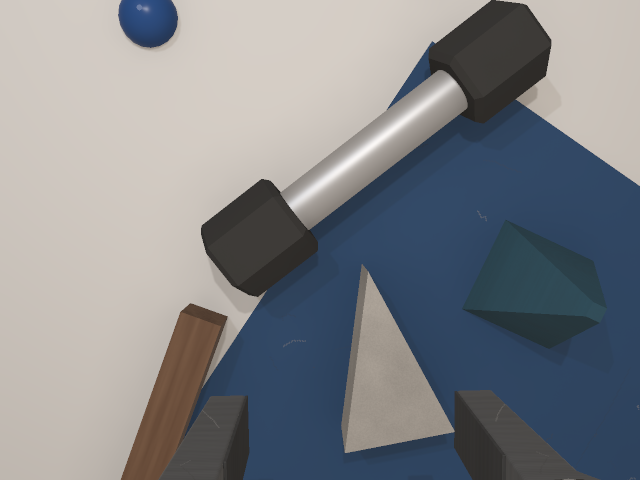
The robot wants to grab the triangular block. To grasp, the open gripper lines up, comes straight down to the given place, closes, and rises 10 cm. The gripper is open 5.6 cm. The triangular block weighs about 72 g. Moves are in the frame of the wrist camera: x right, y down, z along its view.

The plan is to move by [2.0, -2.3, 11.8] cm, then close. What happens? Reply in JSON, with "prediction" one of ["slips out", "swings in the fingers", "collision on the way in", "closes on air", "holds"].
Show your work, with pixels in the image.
Open fingertips: [321, 293] and [432, 291]
Their height above the table: 2.8 cm
Way in: clear.
The fingers overlap it by 0.4 cm from their tips.
Width at the pads: 1.2 cm
Once gripped, the pads press on it about 20° from head-on.
Weight: about 72 g
Center of mass: [385, 375], 4.7 cm horizontally from the middle of where it's gripped
The pads can hold that.
Answer: {"prediction": "holds"}

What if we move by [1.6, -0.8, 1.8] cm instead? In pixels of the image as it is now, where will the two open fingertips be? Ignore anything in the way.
[309, 375] and [491, 372]

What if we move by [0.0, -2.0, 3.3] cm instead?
[262, 328] and [428, 325]

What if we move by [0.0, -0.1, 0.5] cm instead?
[250, 412] and [449, 408]
